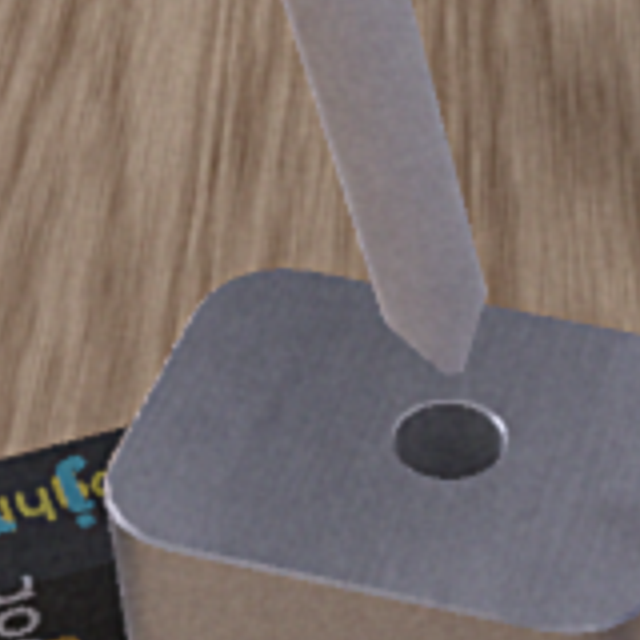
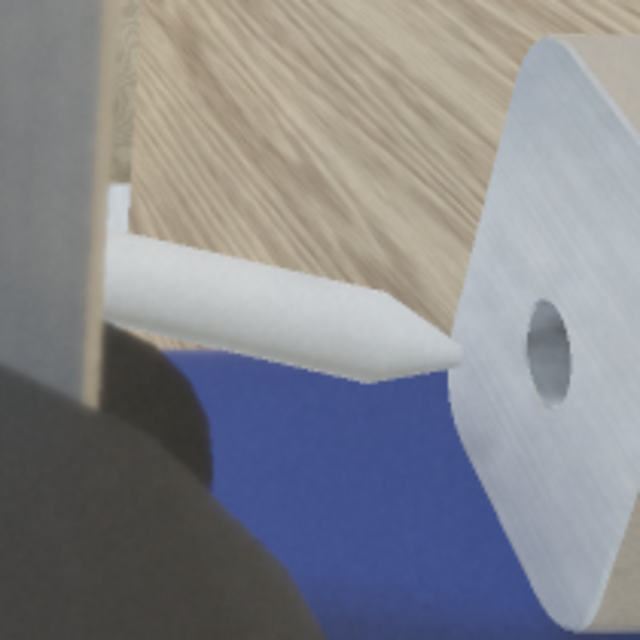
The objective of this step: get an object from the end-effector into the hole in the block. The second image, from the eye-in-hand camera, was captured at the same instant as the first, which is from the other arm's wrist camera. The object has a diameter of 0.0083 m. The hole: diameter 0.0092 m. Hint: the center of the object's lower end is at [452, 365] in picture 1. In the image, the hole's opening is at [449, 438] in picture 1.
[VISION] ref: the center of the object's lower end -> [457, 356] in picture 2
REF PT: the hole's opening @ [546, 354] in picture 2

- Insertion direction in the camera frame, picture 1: [-0.03, 0.67, 0.75]
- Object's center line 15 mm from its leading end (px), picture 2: [293, 318]
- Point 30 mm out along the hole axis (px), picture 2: [211, 353]
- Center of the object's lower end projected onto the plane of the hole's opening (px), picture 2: [546, 356]
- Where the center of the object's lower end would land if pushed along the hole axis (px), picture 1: [451, 437]
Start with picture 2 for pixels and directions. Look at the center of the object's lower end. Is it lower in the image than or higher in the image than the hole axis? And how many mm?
0.2 mm lower
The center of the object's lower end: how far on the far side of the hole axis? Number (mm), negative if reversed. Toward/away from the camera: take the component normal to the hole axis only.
-0.1
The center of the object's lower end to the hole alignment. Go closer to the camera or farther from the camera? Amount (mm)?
0.1 mm farther
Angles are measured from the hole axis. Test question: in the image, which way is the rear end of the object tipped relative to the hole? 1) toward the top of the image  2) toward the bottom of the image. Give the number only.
1
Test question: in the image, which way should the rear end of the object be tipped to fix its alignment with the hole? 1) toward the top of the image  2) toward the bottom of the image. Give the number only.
2
